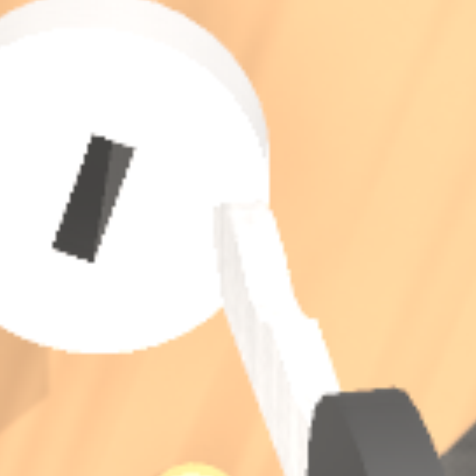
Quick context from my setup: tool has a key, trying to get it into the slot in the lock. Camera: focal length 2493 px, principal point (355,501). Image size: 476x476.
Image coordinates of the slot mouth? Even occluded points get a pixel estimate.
(92,199)
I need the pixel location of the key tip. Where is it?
(233,221)
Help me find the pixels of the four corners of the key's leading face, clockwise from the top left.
(212,205), (253,202), (253,237), (213,241)
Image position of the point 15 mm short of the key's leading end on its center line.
(281,343)
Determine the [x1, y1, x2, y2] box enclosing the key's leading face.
[212, 202, 253, 241]
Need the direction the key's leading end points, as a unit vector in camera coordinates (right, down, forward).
[-0.22, -0.55, 0.80]
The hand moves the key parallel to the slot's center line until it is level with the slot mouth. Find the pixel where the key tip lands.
(235,162)
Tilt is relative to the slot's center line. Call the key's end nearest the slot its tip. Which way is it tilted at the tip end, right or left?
left
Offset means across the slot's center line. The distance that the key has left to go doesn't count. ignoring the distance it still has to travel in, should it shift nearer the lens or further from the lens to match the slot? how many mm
further from the lens, 4 mm
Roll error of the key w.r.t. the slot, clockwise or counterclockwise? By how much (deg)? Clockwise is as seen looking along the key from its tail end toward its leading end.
21° counterclockwise
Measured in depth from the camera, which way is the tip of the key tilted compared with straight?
Toward the camera
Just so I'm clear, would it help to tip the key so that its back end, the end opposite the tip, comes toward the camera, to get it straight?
Yes
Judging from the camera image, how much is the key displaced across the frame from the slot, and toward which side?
9 mm toward the right
